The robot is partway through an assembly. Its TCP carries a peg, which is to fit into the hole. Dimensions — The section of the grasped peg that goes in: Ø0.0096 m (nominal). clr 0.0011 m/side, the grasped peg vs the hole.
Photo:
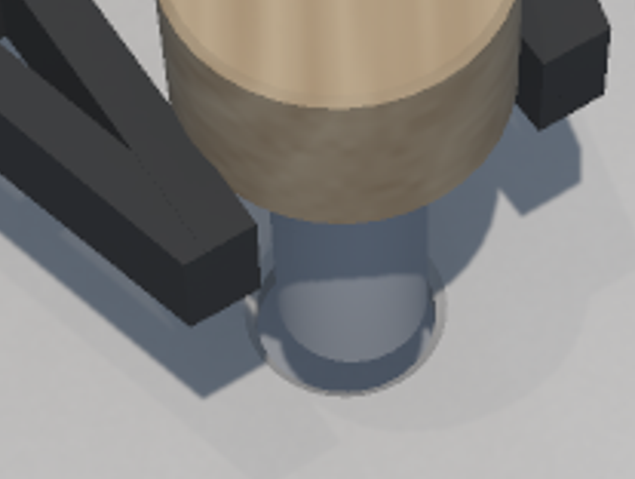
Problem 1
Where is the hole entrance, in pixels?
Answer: (345, 306)

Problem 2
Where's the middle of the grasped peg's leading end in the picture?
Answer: (352, 294)

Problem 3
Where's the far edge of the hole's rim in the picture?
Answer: (343, 228)

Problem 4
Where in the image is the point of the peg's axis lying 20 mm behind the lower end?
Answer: (345, 138)

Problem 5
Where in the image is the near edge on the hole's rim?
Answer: (347, 386)

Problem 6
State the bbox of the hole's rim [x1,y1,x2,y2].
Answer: [255, 228, 435, 386]

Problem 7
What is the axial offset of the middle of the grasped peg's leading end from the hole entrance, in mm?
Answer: 3

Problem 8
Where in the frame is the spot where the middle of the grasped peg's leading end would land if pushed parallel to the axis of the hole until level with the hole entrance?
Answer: (353, 318)

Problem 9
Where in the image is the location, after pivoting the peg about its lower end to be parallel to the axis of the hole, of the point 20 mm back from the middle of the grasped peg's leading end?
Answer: (348, 128)

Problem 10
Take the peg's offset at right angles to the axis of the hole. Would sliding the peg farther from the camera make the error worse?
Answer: No

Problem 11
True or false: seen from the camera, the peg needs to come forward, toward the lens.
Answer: False

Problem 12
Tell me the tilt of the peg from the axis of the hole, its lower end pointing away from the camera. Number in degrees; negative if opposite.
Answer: 2
